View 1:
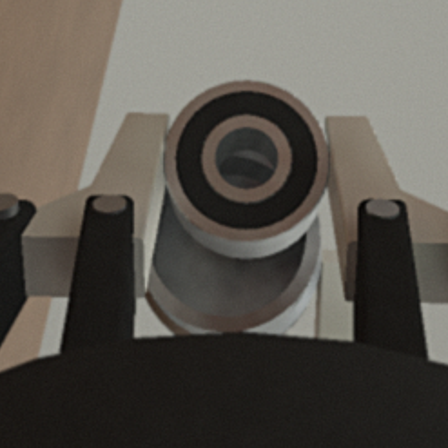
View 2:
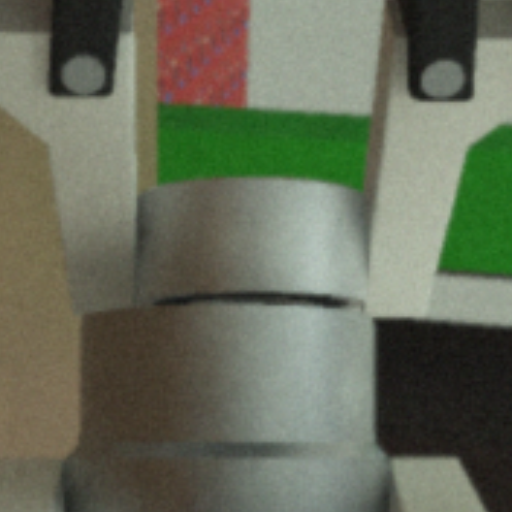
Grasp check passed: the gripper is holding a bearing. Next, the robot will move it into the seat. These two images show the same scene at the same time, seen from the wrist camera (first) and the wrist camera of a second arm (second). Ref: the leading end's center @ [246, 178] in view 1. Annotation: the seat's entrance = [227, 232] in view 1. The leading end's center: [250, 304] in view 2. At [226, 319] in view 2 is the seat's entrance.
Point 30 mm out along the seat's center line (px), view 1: [223, 188]
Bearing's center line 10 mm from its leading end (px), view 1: [246, 162]
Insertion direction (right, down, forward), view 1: [0.00, 0.46, 0.89]
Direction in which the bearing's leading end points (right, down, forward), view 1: [0.00, 0.46, 0.89]
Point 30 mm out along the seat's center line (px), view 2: [226, 63]
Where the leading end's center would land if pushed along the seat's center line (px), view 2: [250, 326]
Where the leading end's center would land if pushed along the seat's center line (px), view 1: [246, 182]

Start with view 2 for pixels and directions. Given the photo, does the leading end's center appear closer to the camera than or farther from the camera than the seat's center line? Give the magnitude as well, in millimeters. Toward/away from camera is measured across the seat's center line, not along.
9 mm farther
